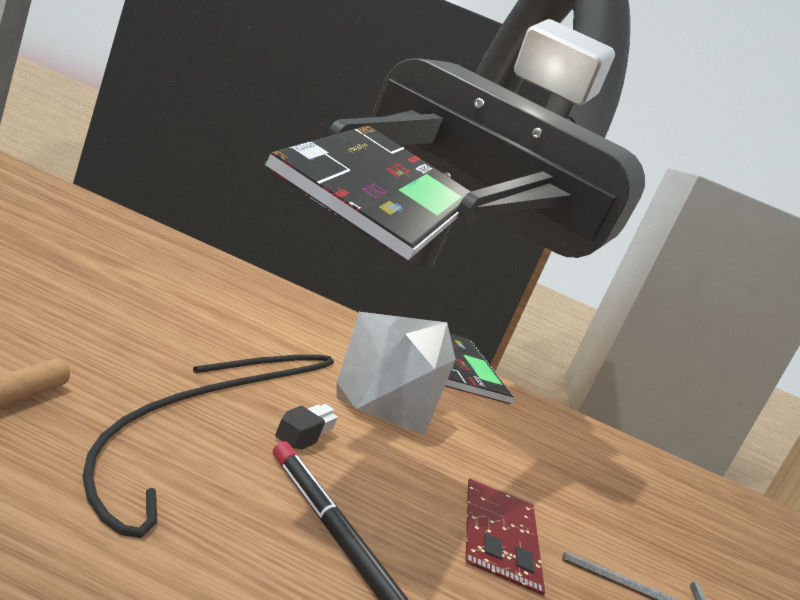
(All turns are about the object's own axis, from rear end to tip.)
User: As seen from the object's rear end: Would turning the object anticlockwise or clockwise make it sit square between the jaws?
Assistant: Clockwise
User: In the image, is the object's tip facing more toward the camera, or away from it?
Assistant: Toward
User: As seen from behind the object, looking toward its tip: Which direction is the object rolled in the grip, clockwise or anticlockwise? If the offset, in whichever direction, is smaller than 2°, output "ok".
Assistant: Anticlockwise
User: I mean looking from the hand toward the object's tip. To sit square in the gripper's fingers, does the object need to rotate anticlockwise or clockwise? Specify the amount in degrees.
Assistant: Clockwise, 7°
